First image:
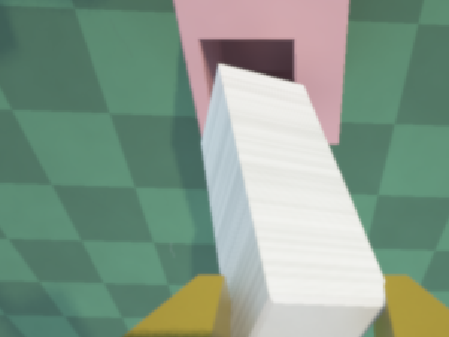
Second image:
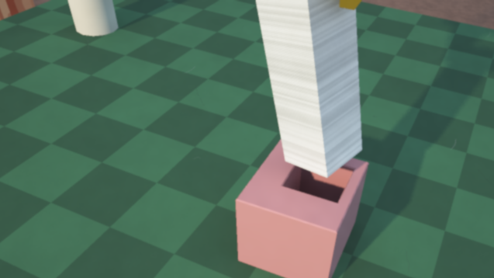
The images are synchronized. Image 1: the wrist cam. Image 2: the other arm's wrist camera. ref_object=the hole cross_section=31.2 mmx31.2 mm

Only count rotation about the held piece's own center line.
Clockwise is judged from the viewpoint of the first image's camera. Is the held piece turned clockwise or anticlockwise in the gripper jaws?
Clockwise

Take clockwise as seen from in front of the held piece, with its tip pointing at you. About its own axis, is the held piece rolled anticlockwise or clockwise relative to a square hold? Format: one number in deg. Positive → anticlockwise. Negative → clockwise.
20.8

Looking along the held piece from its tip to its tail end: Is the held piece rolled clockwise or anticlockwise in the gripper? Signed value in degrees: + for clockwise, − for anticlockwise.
-20.8

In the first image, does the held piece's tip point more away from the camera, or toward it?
Away
